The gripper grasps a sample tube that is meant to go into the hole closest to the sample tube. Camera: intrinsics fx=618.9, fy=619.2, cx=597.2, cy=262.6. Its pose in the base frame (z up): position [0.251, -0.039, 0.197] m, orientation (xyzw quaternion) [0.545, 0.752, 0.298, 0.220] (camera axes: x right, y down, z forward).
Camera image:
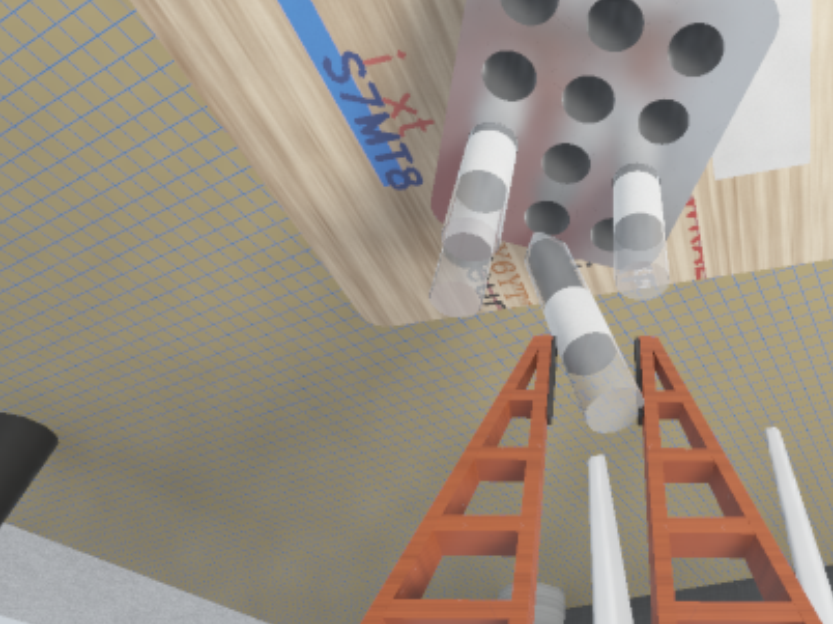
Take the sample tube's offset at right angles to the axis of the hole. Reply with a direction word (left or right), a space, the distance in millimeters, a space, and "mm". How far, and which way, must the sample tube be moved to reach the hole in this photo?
right 2.4 mm
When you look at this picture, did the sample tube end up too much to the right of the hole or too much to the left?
left
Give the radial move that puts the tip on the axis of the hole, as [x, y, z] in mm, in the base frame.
[-4.7, 1.6, 0.0]
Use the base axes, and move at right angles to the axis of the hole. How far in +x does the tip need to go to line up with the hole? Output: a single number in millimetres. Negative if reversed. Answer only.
-4.7
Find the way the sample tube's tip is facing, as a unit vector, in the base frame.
[0.24, -0.25, -0.94]
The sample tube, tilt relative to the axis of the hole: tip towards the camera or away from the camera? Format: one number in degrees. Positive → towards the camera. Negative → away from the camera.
-11
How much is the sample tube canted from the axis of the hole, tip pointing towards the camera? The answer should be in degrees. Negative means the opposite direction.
-11
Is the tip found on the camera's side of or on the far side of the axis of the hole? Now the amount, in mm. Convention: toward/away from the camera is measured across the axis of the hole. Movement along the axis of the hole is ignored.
4.3 mm to the far side
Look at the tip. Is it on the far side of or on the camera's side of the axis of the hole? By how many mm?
4.3 mm to the far side
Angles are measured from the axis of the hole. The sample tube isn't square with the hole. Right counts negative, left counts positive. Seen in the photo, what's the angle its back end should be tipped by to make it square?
16°
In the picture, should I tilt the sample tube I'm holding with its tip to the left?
No
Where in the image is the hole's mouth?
[547, 218]
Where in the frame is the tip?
[537, 236]
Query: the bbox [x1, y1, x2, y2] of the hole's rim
[524, 200, 569, 235]
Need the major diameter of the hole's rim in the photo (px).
45
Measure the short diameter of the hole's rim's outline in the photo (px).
35
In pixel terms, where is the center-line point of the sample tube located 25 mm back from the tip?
[556, 279]
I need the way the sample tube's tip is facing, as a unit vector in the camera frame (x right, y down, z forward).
[-0.30, -0.54, 0.79]
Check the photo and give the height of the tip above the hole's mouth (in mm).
4.3
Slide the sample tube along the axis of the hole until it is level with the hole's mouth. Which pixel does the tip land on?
[538, 228]
